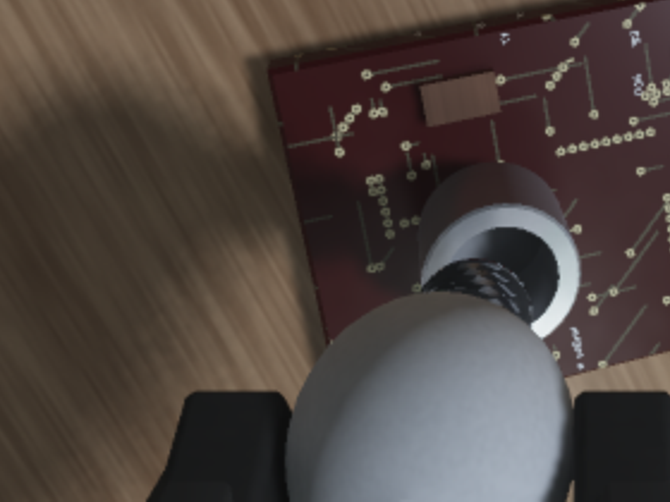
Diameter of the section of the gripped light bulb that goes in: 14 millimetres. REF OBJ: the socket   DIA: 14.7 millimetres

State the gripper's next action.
Swing the gripped light bulb's back end 10° right and 11° farther from the camera, pivoting on its leading end. Move the gripped light bulb 4 mm right and 3 mm farther from the camera. Then guide it straight in.
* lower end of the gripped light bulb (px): (474, 315)
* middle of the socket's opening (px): (502, 280)
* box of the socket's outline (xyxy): [444, 226, 559, 334]
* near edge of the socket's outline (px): (492, 228)
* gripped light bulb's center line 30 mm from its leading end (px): (433, 445)
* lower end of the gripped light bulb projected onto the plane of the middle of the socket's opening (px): (466, 267)
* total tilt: 14°
